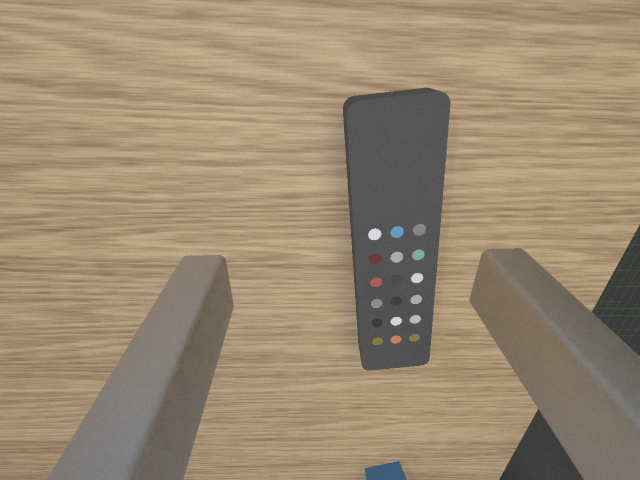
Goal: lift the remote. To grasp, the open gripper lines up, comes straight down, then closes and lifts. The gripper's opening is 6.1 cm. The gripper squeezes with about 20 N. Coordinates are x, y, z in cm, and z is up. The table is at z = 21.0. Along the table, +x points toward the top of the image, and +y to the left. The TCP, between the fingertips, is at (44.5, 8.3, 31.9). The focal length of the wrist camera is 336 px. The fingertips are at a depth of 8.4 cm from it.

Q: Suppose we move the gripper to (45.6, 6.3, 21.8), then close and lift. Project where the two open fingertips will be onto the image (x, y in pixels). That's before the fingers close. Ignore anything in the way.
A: (308, 141) and (431, 139)

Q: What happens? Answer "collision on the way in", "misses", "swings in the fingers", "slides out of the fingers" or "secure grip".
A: collision on the way in
